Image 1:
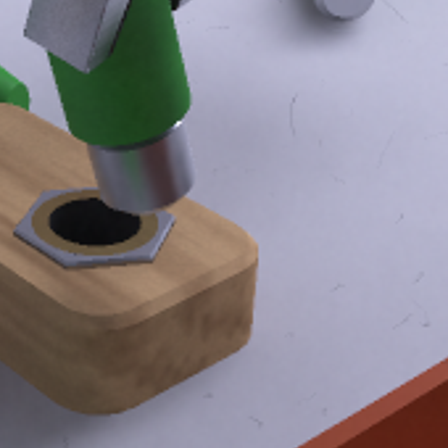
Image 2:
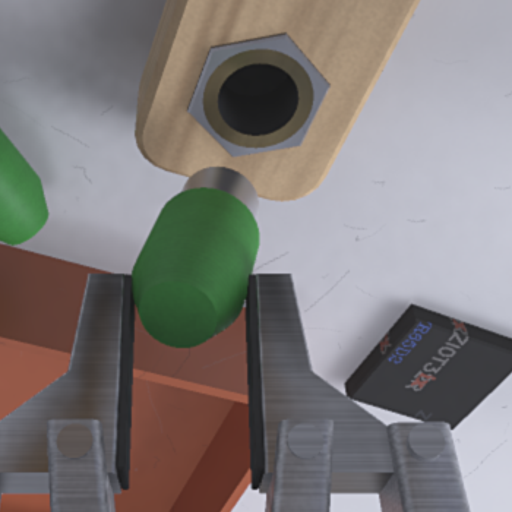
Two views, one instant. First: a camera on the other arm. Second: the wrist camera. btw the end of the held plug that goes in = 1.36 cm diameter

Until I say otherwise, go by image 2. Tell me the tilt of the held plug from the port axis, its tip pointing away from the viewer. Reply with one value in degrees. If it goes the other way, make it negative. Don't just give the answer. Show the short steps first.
Tip at (221, 198)
30 mm back along its center line: (188, 287)
If it were straight, that would be at (226, 318)
The difference has a component of 29.2 px toward the viewer
At about 5.01 px/mm, that's 29.2 / 5.01 = 5.8 mm
Its back end leans asin(5.8 / 30) = 11° that way, so its tip points away from the viewer
Final answer: +11
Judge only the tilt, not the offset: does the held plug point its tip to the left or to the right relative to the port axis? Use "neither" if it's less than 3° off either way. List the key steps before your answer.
Tip at (221, 198)
30 mm back along its center line: (188, 287)
If it were straight, that would be at (226, 318)
The difference has a component of 35.0 px to the left
At about 6.83 px/mm, that's 35.0 / 6.83 = 5.1 mm
Its back end leans asin(5.1 / 30) = 10° that way, so its tip points to the right
Final answer: Right
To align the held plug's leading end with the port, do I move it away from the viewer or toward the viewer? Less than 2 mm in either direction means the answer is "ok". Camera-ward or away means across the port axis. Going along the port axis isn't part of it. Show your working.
Image 2: tip at (221, 198), port at (258, 100)
Image 1: tip at (150, 194), port at (94, 221)
Let g be the gap along the axis, d the offset away from image 2's camera, and s the offset to the right in image 2
s ≈ -7.6 mm
In image 2 it looks 15.5 mm out along the axis: 0.5 g + 0.87 d + 0.04 s = 15.5
In image 1 it looks 4.0 mm out along the axis: 0.86 g - 0.2 d + 0.47 s = 4.0
Solving: g = 11.5 mm, d = 11.6 mm
Final answer: Toward
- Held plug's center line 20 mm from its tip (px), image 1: (119, 72)
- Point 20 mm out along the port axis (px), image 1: (97, 102)
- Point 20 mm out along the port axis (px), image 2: (265, 165)
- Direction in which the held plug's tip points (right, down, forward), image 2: [0.19, -0.53, 0.82]
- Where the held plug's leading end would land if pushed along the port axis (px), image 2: (219, 160)
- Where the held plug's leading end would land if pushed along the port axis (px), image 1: (147, 264)
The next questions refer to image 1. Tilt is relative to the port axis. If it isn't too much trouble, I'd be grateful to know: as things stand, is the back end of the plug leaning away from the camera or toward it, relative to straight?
Toward
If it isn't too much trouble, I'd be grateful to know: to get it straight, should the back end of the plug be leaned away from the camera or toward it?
Away
